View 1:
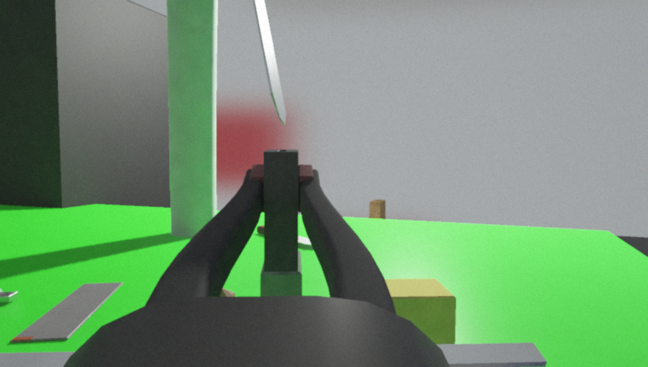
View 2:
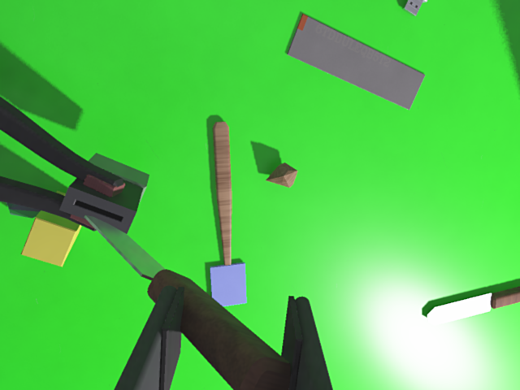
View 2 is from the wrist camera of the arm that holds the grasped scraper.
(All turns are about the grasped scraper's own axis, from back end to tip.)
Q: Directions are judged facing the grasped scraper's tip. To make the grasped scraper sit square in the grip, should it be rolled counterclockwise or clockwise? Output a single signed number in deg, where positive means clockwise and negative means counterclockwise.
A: 31
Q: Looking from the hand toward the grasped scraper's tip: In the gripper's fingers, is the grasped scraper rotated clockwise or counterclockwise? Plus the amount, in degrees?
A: 31° clockwise
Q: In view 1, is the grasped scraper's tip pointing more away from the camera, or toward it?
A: toward
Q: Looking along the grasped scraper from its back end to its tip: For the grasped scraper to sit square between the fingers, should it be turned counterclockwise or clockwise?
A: counterclockwise
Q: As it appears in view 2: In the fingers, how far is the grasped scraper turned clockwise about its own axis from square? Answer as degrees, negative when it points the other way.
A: 31
